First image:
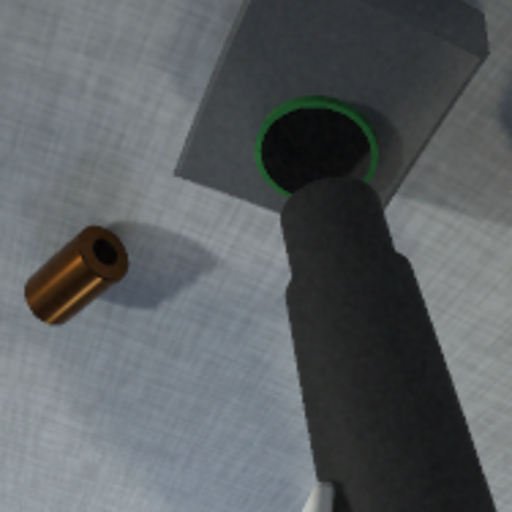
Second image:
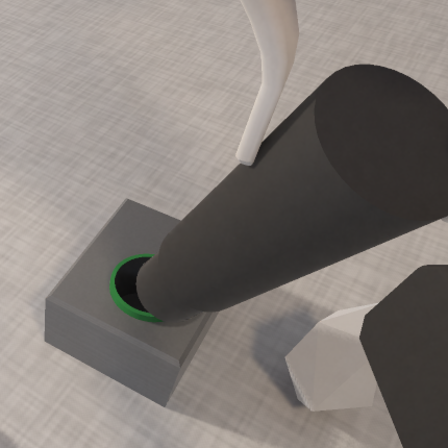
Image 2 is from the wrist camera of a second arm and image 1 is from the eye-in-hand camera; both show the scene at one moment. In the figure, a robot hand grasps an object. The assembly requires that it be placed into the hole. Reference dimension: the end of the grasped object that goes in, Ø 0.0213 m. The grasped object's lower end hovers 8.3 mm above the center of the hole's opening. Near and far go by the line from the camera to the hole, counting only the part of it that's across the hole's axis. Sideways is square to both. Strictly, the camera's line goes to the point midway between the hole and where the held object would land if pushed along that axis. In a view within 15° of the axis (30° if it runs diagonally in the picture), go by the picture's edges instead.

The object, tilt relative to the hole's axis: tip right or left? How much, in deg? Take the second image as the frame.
Left, 20°

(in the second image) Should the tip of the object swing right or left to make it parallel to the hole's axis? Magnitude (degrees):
Right, 20°

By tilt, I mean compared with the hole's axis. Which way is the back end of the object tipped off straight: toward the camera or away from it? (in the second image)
The back end is tipped toward the camera.

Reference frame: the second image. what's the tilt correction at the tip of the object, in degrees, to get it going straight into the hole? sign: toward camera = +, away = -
+14°

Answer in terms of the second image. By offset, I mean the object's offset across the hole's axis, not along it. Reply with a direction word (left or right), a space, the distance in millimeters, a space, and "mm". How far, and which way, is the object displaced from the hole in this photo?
right 5.3 mm

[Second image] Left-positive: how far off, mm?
-5.3 mm

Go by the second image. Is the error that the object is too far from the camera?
No

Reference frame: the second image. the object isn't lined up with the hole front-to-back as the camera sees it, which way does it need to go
back, away from the camera

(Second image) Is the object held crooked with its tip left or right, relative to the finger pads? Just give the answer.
Left
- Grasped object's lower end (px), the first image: (329, 208)
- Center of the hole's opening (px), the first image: (315, 155)
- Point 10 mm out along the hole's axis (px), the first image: (309, 179)
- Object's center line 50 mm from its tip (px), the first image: (384, 419)
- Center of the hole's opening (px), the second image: (151, 283)
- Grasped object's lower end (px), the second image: (167, 289)
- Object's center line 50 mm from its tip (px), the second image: (272, 220)
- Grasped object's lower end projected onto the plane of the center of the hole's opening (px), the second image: (162, 306)
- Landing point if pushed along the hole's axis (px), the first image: (333, 188)

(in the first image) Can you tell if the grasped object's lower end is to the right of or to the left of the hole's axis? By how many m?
Right, 0.0054 m
